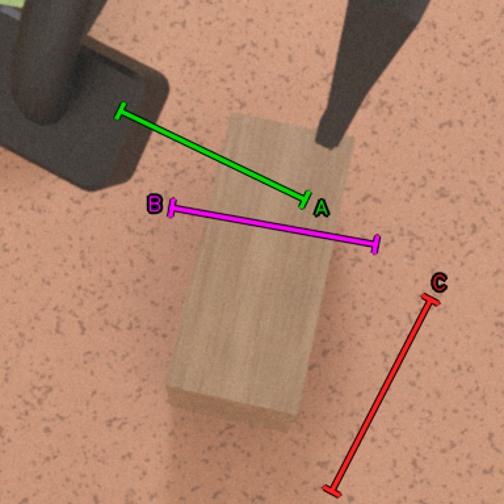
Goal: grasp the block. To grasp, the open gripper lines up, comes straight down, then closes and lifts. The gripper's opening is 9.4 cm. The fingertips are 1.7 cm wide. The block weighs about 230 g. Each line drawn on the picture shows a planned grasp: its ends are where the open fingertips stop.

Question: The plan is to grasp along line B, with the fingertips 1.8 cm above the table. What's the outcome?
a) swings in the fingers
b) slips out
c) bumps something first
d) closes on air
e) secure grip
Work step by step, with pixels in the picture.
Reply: Open fingertips: [171, 207] and [375, 244]
Way in: clear.
The fingers overlap it by 4.2 cm from their tips.
Width at the pads: 5.3 cm
Once gripped, the pads press on it head-on.
Weight: about 230 g
Center of mass: [259, 277], 2.8 cm horizontally from the middle of where it's gripped
The pads can hold that.
Answer: e
